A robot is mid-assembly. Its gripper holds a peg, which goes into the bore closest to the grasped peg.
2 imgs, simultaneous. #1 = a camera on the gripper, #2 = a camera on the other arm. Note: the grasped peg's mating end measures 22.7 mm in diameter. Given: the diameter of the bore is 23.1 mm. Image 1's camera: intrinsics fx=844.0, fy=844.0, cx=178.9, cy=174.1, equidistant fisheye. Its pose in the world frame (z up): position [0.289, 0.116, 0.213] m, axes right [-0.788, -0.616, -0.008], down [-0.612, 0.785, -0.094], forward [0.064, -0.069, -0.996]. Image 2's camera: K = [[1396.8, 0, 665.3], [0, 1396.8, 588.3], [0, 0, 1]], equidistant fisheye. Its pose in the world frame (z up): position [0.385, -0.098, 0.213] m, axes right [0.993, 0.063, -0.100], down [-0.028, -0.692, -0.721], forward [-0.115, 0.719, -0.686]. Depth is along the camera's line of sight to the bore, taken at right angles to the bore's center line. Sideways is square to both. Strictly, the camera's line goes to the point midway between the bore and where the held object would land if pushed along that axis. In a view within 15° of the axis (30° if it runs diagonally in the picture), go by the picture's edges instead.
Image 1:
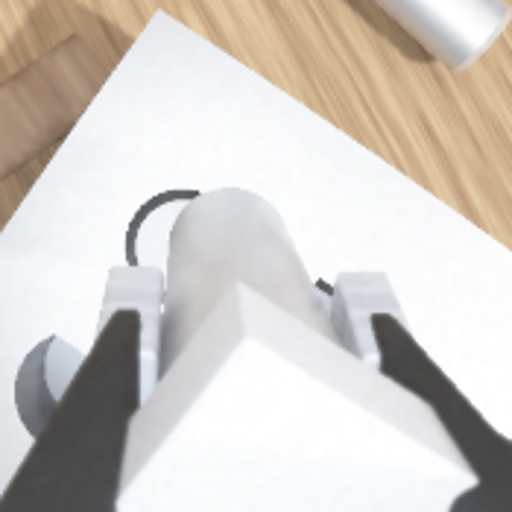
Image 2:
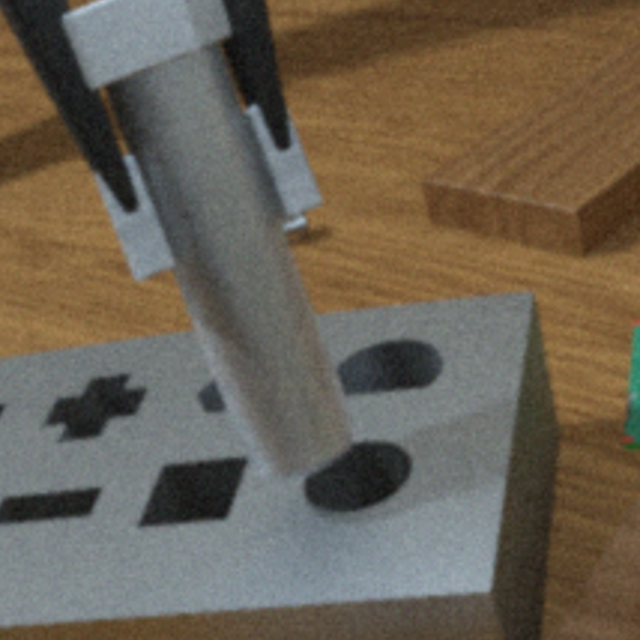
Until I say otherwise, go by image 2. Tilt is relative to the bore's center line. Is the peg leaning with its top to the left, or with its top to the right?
Top to the left
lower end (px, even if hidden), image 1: [228, 243]
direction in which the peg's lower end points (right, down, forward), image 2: [0.25, 0.84, 0.48]
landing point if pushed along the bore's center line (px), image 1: [226, 244]
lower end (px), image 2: [308, 458]
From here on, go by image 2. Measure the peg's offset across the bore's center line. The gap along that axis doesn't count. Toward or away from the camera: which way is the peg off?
Toward the camera
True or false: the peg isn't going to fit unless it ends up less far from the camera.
False
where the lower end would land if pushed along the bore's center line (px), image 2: [320, 494]
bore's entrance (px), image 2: [357, 475]
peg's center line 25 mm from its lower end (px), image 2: [264, 345]
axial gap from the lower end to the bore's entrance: 9.5 mm
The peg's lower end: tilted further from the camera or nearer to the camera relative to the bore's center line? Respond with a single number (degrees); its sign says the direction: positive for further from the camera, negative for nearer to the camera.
-16
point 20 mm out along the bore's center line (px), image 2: [333, 396]
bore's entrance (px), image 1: [182, 245]
